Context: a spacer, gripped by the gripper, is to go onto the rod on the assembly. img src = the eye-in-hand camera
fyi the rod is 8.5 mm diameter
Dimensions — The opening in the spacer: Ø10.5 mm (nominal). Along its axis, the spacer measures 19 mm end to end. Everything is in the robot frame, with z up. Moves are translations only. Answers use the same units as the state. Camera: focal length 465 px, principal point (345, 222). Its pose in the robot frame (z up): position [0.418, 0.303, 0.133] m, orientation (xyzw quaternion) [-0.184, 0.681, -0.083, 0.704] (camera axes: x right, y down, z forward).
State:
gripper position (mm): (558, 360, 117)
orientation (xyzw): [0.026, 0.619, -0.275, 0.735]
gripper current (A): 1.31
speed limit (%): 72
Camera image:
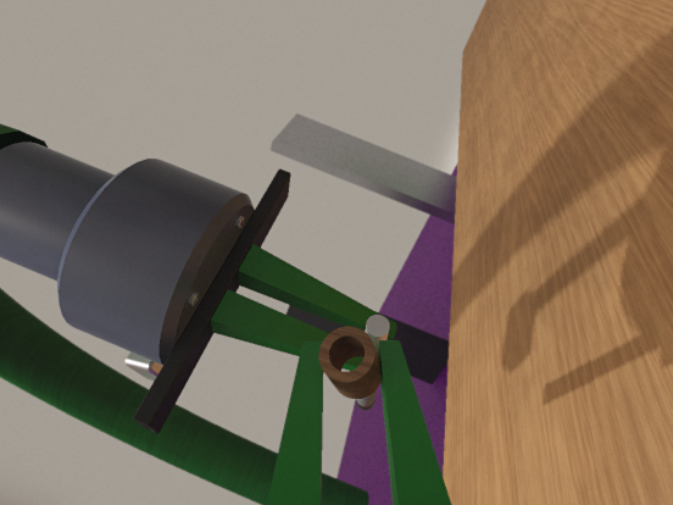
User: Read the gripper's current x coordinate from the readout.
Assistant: 558

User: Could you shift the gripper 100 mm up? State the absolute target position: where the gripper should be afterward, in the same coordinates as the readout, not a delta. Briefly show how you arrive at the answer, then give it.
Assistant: Now at (558, 360, 117)
Move by (0, 0, 100)
x: 558 + 0 = 558
y: 360 + 0 = 360
z: 117 + 100 = 217
Answer: (558, 360, 217)

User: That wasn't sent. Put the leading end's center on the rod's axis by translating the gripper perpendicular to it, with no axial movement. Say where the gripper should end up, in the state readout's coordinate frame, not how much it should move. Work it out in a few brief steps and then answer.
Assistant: Now at (558, 360, 117)
Move by (14, -15, -2)
x: 558 + 14 = 572
y: 360 - 15 = 345
z: 117 - 2 = 115
Answer: (572, 345, 115)
